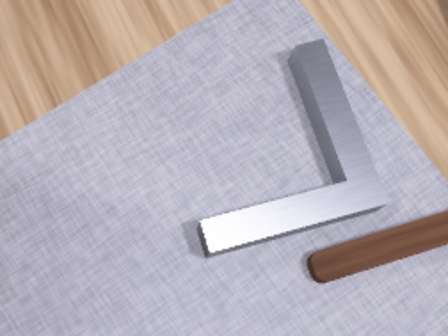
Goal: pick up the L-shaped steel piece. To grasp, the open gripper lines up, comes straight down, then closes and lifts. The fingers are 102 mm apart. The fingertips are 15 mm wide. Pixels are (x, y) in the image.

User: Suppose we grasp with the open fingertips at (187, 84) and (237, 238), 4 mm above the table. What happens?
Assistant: A finger hits the L-shaped steel piece on the way in.
